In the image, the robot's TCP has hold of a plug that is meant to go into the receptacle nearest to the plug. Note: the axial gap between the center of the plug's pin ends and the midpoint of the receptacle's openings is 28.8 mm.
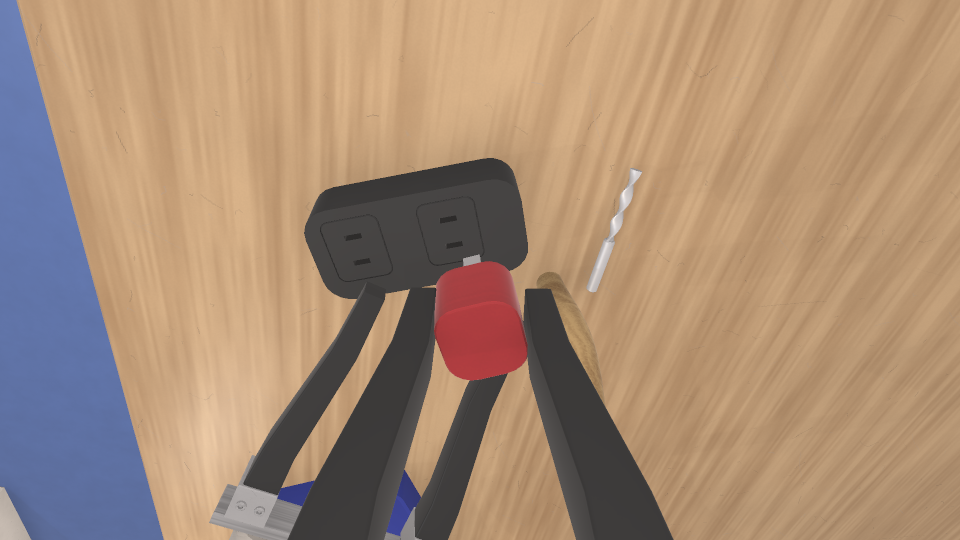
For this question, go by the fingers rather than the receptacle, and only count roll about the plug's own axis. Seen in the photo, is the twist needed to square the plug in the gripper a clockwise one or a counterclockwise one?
It's a clockwise twist.

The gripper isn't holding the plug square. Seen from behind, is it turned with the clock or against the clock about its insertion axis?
It's turned against the clock.

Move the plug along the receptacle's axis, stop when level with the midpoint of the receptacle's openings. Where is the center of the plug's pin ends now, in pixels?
(472, 233)

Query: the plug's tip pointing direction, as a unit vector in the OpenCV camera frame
[-0.05, -0.52, 0.85]

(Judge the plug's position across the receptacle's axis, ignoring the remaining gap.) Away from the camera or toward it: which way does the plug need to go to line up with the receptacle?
toward

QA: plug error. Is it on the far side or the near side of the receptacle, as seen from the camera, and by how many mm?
Far side, 1.1 mm

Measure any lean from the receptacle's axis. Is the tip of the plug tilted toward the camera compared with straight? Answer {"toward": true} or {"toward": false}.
{"toward": false}

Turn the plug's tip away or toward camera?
toward

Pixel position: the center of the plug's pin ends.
(475, 271)

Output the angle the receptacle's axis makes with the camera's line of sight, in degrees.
30

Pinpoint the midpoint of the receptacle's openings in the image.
(451, 232)

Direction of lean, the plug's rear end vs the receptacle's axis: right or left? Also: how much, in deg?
0 deg

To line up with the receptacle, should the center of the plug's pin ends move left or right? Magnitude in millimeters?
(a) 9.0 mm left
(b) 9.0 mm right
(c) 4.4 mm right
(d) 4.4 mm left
a

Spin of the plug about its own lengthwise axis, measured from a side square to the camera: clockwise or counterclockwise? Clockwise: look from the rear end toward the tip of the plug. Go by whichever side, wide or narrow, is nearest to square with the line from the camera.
Counterclockwise

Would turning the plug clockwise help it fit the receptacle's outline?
Yes.

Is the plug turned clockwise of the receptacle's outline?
No.
